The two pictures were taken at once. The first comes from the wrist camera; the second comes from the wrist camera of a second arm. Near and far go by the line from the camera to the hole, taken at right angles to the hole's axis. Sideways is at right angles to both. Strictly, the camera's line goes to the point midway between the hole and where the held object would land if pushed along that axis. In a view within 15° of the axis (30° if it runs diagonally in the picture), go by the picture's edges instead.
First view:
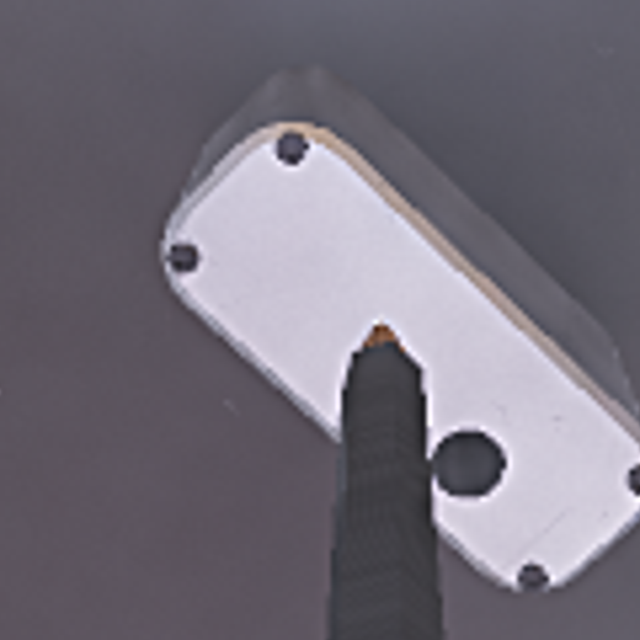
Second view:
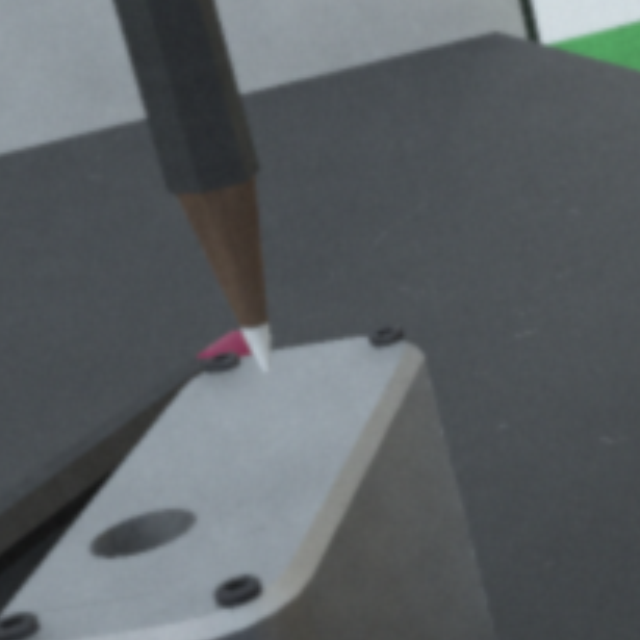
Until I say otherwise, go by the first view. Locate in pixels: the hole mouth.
(468, 464)
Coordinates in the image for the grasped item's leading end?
(381, 321)
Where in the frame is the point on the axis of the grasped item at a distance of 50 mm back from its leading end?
(382, 449)
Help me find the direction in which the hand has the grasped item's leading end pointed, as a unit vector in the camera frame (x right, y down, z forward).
[-0.01, -0.28, 0.96]
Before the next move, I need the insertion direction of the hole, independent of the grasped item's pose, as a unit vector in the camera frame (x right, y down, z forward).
[0.00, -0.29, 0.96]
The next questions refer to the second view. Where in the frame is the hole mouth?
(143, 532)
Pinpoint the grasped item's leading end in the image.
(267, 370)
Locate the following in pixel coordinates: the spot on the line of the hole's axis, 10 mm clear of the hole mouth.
(117, 454)
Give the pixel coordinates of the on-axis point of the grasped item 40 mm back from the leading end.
(182, 64)
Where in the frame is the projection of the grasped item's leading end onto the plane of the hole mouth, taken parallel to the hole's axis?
(282, 424)
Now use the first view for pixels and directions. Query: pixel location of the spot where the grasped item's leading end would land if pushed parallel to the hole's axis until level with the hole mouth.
(381, 305)
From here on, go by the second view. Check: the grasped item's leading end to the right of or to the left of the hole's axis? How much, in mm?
Right, 18 mm
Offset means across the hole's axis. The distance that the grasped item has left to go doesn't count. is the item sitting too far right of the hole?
yes
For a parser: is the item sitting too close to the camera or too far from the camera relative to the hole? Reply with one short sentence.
It is too far from the camera.
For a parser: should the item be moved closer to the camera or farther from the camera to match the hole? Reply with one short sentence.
It should be moved closer to the camera.
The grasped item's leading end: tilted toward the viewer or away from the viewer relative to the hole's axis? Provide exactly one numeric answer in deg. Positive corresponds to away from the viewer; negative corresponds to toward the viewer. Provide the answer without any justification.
0
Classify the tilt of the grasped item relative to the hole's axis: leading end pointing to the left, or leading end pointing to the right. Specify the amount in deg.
Left, 1 degree
